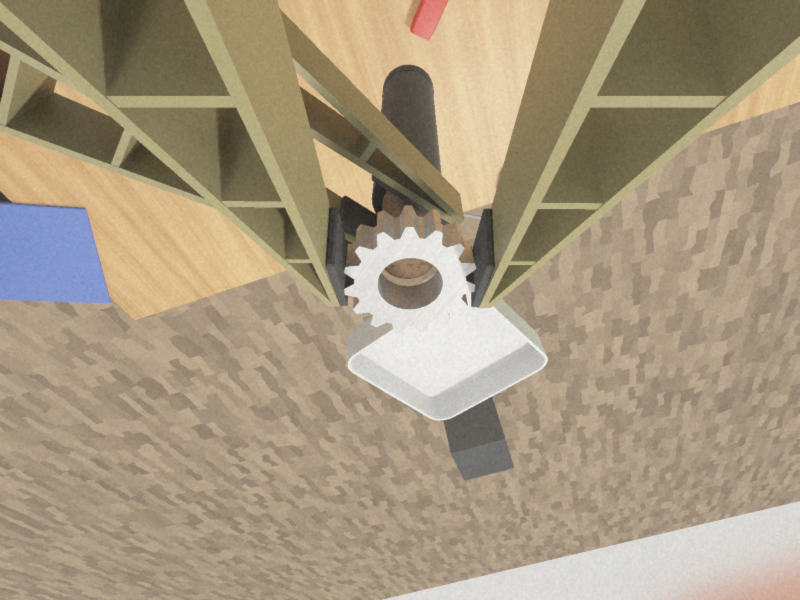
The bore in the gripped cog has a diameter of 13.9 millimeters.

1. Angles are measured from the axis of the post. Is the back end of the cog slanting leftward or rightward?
It slants rightward.
